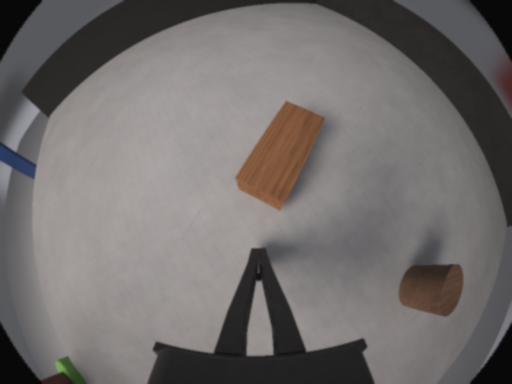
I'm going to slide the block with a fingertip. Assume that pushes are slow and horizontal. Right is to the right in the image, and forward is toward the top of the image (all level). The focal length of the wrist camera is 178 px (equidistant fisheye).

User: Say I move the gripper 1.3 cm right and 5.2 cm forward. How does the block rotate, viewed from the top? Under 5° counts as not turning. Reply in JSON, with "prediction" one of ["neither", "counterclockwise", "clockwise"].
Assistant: {"prediction": "neither"}
